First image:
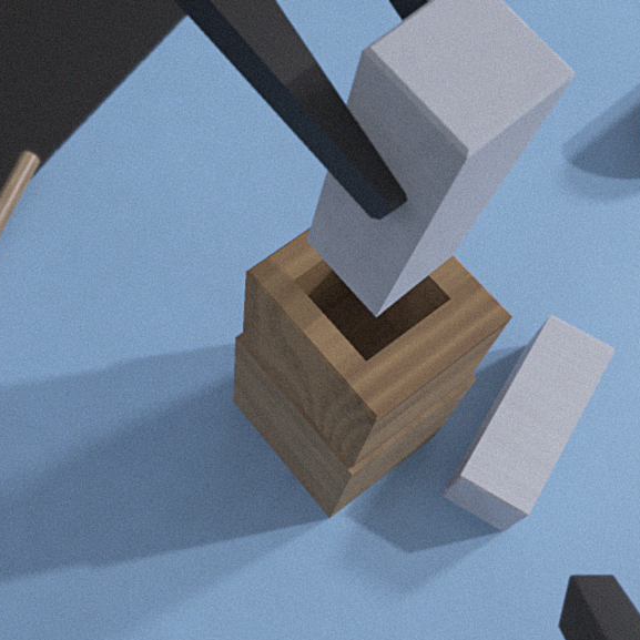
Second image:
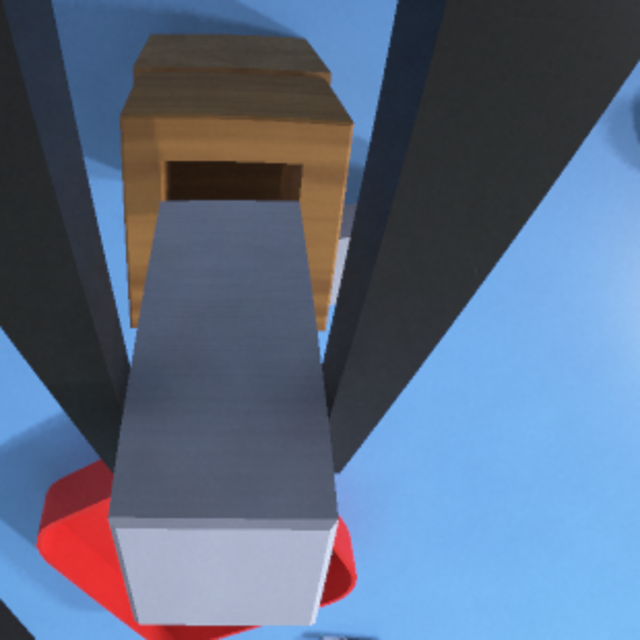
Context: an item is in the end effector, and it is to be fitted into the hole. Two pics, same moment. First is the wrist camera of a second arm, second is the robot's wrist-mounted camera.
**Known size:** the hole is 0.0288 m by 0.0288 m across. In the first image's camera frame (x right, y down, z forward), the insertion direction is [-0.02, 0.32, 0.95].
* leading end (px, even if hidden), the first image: (378, 249)
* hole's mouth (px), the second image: (229, 224)
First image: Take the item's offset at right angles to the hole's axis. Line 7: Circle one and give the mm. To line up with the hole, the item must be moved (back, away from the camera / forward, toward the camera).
Forward, toward the camera, 0.6 mm
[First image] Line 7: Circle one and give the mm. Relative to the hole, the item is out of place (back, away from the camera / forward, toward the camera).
Back, away from the camera, 0.6 mm
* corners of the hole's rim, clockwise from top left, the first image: (293, 280), (377, 221), (451, 298), (366, 361)
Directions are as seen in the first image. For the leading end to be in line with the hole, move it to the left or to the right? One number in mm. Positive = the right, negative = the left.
1.6
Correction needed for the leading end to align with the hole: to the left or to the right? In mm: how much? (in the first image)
right, 1.6 mm
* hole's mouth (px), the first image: (372, 289)
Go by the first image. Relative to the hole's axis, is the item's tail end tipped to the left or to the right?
right
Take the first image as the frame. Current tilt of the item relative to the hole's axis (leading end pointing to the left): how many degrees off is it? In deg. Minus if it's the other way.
4
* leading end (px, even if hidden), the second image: (230, 254)
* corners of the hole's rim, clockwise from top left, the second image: (160, 160), (303, 164), (291, 283), (162, 281)
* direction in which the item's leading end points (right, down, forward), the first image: [-0.05, 0.23, 0.97]
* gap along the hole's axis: 17.8 mm
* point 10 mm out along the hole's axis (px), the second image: (230, 244)
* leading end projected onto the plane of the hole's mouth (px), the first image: (367, 285)
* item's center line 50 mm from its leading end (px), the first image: (436, 130)
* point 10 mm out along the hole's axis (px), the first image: (378, 270)
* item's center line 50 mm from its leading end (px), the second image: (226, 455)
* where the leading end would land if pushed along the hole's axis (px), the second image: (228, 217)
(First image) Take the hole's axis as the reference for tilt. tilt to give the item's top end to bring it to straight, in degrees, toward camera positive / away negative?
-4°
